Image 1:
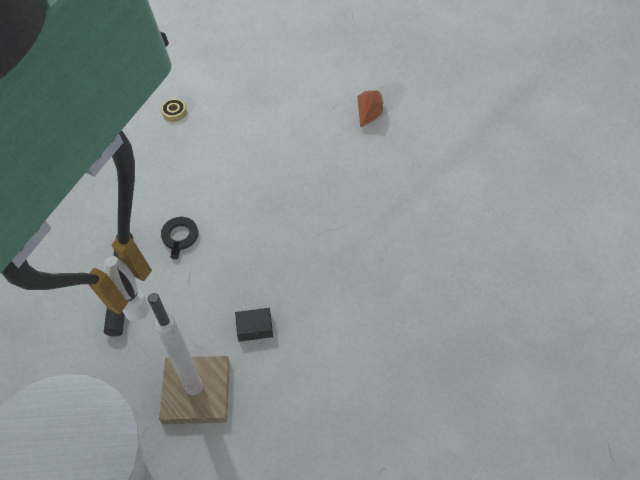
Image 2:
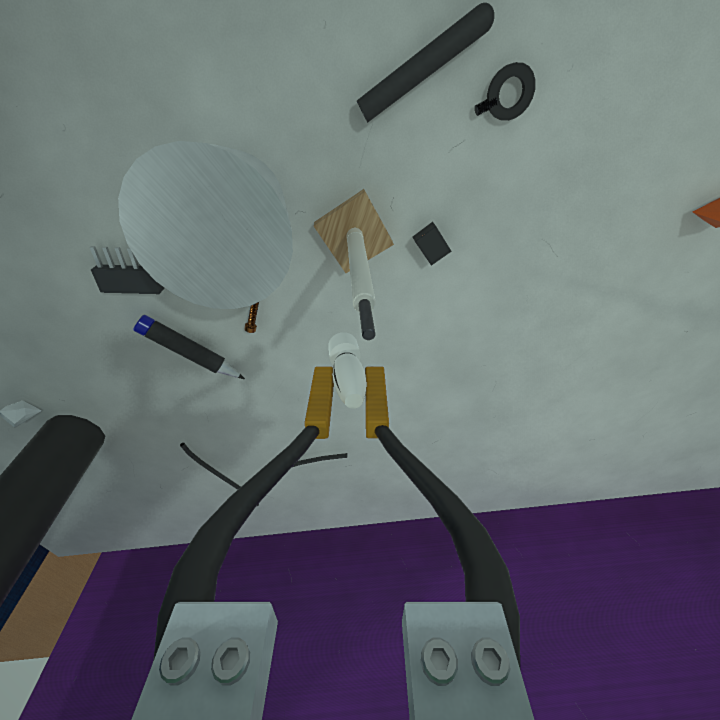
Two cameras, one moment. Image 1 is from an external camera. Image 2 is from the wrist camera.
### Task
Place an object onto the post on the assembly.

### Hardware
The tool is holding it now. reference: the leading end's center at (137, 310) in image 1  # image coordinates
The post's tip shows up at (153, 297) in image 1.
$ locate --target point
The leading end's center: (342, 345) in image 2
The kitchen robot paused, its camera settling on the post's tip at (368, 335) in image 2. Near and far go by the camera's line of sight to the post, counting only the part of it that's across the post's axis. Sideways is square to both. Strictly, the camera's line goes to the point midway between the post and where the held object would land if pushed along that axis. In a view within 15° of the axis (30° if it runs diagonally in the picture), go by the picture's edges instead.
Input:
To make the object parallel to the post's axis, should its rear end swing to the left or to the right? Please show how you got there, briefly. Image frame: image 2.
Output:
Leading end at (342, 345)
30 mm back along its center line: (351, 388)
If it were straight, that would be at (344, 398)
The difference has a component of 7.7 px to the right
At about 3.09 px/mm, that's 7.7 / 3.09 = 2.5 mm
Its rear end leans asin(2.5 / 30) = 5° that way, so its leading end points to the left
=> left

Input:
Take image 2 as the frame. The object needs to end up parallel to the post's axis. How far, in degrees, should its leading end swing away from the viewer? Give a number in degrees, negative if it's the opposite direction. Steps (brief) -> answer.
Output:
Leading end at (342, 345)
30 mm back along its center line: (351, 388)
If it were straight, that would be at (344, 398)
The difference has a component of 9.4 px toward the viewer
At about 2.25 px/mm, that's 9.4 / 2.25 = 4.2 mm
Its rear end leans asin(4.2 / 30) = 8° that way, so its leading end points away from the viewer
=> -8
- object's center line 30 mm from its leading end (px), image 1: (116, 271)
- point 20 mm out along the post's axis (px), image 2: (373, 366)
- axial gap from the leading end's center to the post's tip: 5.5 mm
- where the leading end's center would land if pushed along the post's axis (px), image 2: (342, 337)
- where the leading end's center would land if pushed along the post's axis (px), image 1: (140, 316)

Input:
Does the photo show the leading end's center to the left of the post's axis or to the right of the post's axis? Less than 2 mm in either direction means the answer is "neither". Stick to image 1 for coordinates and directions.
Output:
left

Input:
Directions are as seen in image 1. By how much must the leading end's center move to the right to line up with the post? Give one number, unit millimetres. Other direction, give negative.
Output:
8.9
